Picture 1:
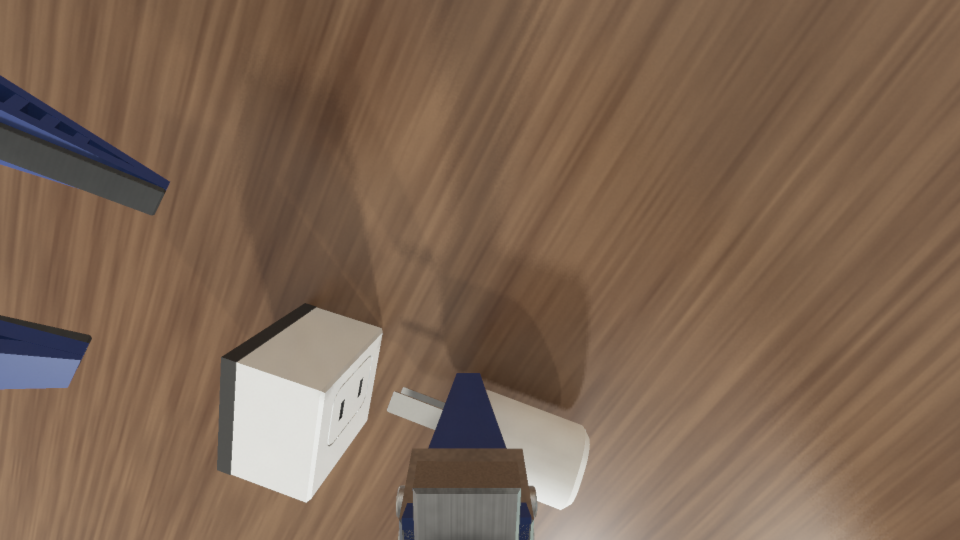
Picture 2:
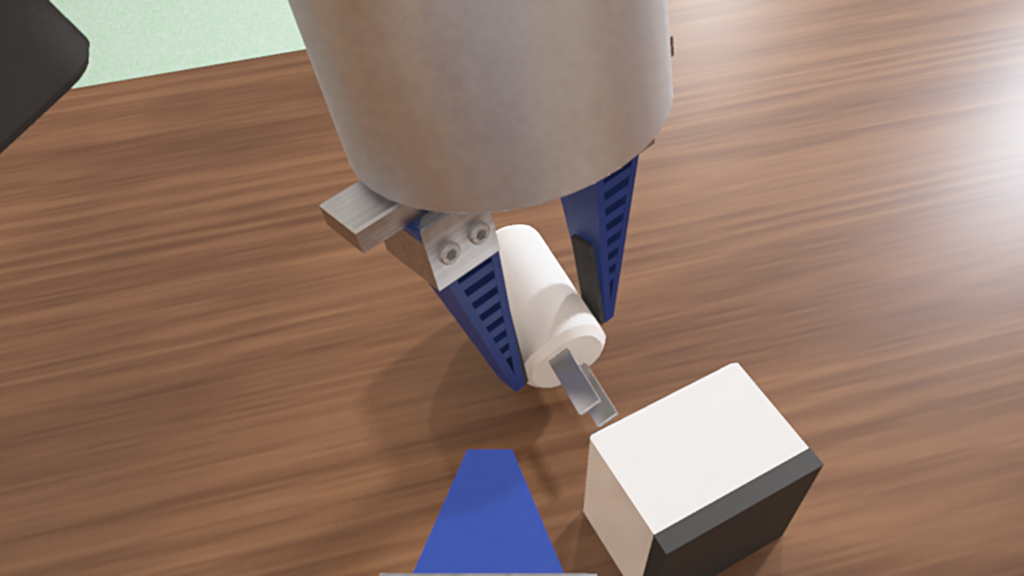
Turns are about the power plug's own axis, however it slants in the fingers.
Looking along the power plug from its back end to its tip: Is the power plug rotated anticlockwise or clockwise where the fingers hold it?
Clockwise

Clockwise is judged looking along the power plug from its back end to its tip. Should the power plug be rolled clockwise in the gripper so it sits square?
No

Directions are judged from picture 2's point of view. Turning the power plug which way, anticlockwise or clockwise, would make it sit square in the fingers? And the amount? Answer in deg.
27° clockwise
